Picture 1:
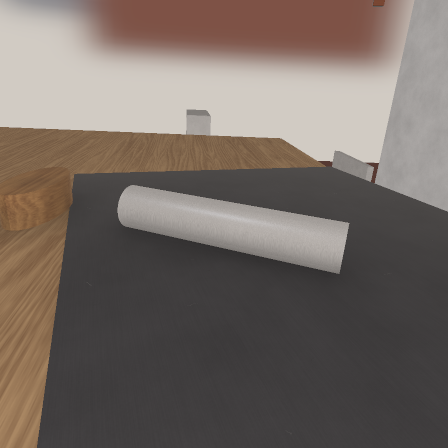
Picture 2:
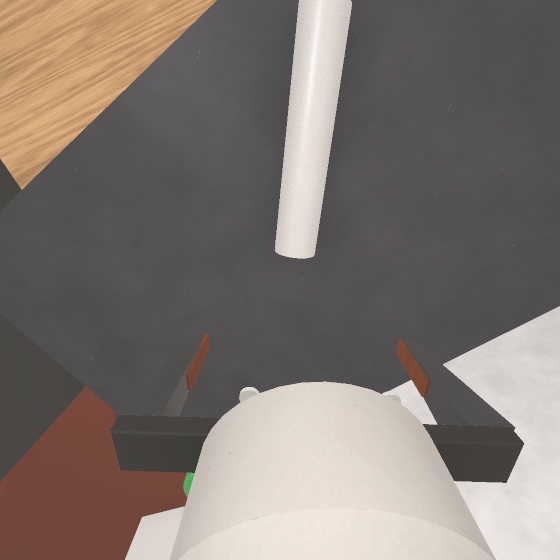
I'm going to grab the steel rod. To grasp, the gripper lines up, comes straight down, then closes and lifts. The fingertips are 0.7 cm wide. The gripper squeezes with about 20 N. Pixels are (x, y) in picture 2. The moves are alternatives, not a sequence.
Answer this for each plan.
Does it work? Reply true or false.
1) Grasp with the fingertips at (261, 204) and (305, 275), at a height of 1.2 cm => false
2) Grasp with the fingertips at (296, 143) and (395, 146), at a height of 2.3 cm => false
